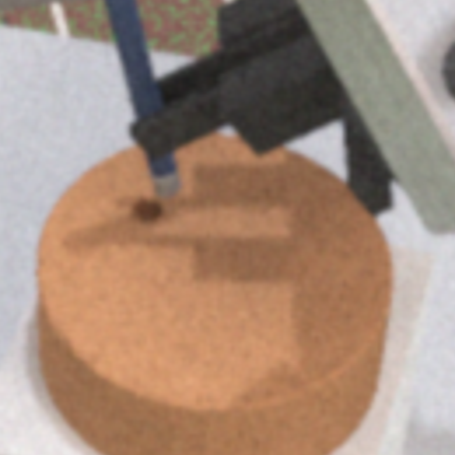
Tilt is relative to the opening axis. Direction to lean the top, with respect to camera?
Away from the camera.
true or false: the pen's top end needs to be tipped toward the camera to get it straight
false
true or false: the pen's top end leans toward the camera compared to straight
true
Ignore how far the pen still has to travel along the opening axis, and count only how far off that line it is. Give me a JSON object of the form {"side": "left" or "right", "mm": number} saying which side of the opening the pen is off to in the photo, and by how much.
{"side": "right", "mm": 5.2}
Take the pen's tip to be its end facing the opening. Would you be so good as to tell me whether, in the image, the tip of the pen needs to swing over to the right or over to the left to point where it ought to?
It needs to swing 9° over to the left.
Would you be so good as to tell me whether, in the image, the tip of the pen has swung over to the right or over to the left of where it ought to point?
It has swung 9° over to the right.
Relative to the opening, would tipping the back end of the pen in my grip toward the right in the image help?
Yes
